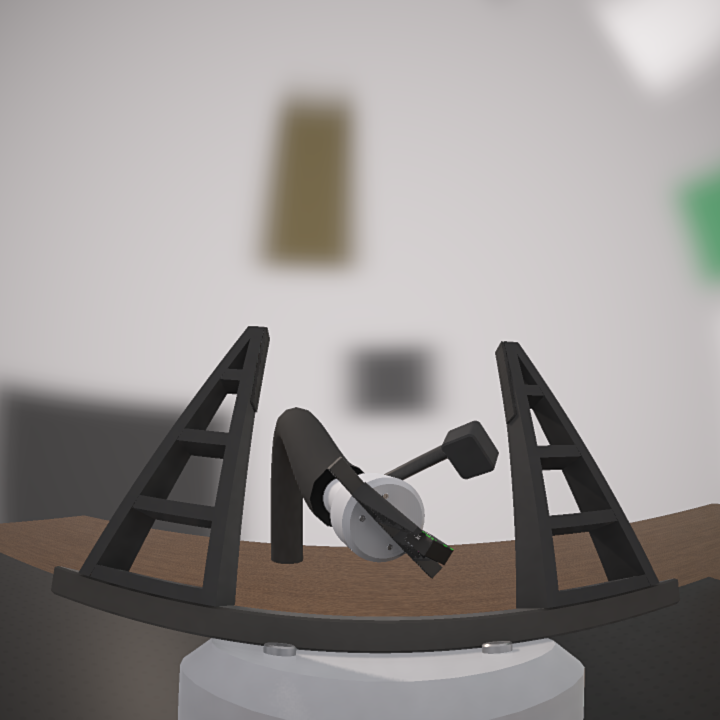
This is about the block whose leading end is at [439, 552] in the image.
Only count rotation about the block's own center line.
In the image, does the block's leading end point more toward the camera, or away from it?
toward

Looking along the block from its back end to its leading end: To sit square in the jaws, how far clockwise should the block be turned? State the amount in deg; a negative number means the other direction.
-17
